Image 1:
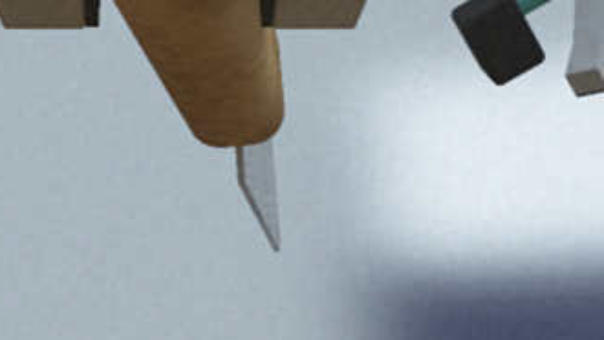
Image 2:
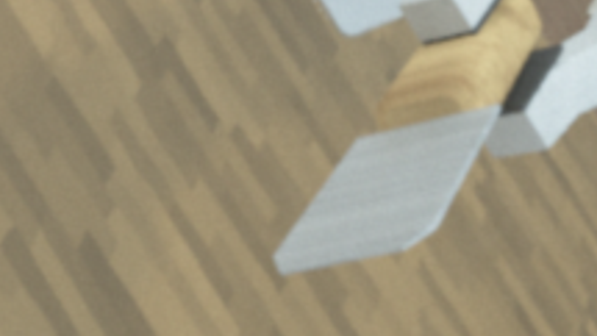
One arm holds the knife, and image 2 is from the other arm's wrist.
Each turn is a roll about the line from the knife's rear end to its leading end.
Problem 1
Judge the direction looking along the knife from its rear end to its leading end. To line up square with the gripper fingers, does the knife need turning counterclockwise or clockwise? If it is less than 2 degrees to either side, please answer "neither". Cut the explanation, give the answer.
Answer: Clockwise
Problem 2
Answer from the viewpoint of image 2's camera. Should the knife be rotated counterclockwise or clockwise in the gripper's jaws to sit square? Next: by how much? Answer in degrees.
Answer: Counterclockwise, 3 degrees
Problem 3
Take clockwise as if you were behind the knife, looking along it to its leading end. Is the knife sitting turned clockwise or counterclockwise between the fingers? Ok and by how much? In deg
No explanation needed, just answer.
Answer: Counterclockwise, 3 degrees
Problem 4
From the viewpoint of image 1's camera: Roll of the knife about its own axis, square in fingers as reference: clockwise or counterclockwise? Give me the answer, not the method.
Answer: Counterclockwise
